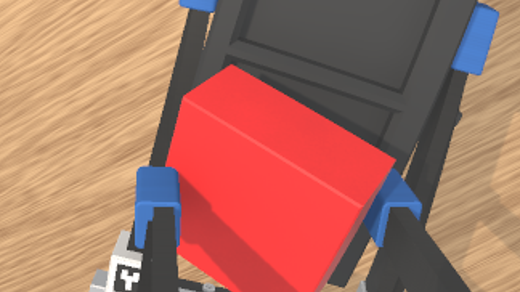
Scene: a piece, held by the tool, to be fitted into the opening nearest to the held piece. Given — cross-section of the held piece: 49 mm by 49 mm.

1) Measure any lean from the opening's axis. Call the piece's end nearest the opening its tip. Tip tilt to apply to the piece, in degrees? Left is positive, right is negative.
+28°
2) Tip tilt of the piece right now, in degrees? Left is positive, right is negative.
-28°
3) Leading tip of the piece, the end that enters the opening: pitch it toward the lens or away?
Away
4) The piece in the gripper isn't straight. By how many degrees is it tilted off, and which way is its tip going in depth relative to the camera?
3°, tip toward the camera
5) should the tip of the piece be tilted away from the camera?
yes
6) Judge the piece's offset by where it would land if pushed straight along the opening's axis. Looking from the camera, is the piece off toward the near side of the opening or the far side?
Near side
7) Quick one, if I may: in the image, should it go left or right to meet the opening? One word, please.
right
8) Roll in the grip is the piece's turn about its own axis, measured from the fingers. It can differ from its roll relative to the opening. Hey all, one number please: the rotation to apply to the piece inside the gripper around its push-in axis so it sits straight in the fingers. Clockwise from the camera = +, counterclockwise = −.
-11°
